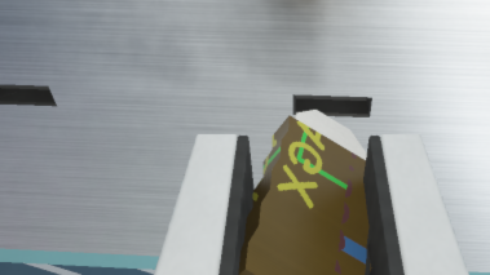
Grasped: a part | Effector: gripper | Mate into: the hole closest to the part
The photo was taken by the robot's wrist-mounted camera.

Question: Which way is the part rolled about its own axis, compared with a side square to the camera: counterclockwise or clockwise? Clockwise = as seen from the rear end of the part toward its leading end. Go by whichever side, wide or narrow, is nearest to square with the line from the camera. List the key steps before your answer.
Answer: Across its leading end, its midline runs from [313, 112] to [347, 132]
Square to the camera, that would run from [311, 117] to [350, 127]
So it's rolled about 22° clockwise
Final answer: clockwise
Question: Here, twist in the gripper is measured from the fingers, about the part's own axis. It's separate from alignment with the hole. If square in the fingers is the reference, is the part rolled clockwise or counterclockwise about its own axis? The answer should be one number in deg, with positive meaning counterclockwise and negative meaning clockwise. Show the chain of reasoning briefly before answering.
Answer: Across its leading end, its midline runs from [313, 112] to [347, 132]
Square in the fingers, that would run from [310, 119] to [350, 126]
So it's rolled about 29° clockwise
Final answer: -29
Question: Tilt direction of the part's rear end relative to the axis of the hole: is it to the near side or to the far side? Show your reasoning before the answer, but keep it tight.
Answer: If it were straight, the part would be seen about 53° from end-on
It's seen about 48° from end-on
Its rear end leans 53 - 48 = 5° to the near side, so its leading end points to the far side
Final answer: near side
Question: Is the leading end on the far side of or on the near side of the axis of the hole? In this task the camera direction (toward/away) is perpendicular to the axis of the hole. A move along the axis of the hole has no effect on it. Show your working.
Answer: Leading end at [330, 122], hole at [331, 106]
Gap along the axis ≈ 11.2 mm
Pushed straight in, it lands at [329, 71]
Its miss has a component of 35.1 px to the near side
Scale that way ≈ 3.54 px/mm
Offset = 35.1 / 3.54 = 9.9 mm
Final answer: near side
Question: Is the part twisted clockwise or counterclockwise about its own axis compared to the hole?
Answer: clockwise
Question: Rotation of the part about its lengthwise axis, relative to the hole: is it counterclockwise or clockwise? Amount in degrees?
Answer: 28° clockwise
